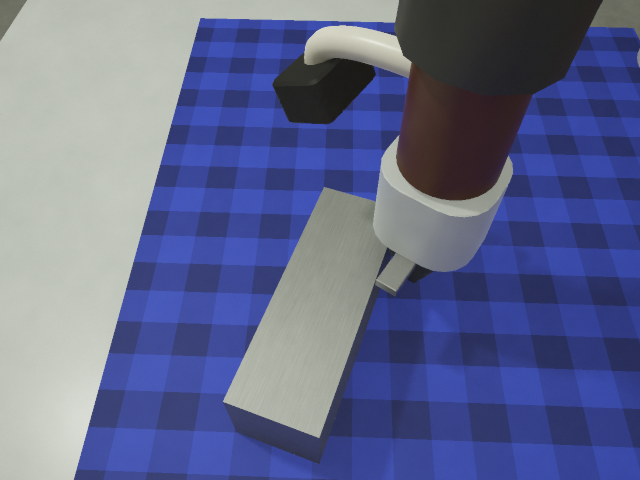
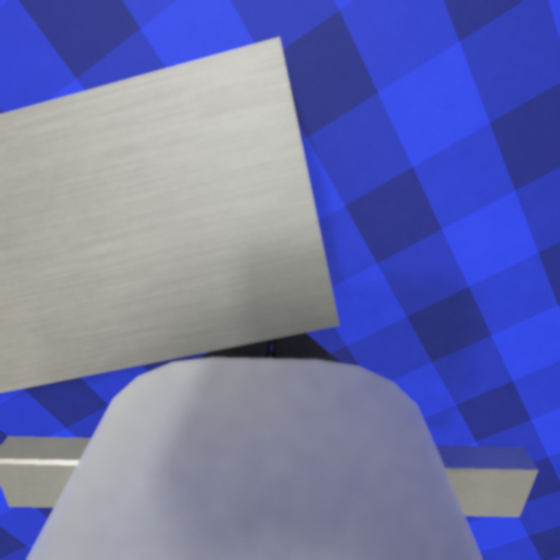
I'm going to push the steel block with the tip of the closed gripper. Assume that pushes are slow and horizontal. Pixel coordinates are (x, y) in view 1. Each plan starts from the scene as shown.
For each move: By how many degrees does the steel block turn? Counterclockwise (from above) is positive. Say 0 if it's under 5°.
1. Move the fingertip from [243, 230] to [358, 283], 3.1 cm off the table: -34
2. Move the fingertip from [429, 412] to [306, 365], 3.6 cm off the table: -20
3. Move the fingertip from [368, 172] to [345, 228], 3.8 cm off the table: 0
